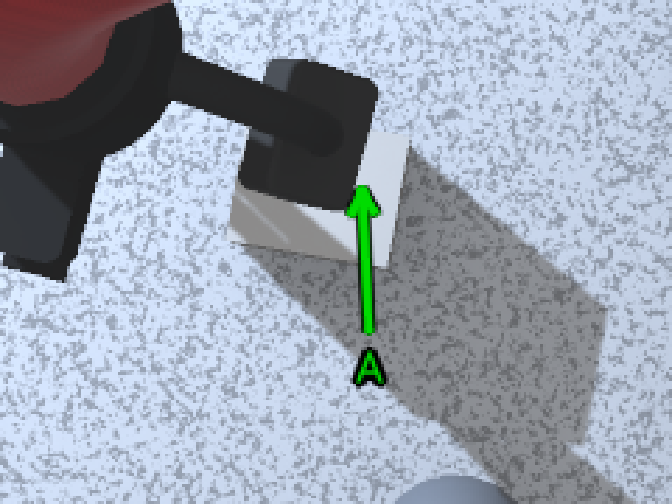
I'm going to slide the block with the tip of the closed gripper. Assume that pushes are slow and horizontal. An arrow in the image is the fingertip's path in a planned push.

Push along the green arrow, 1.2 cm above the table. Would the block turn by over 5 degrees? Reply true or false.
true
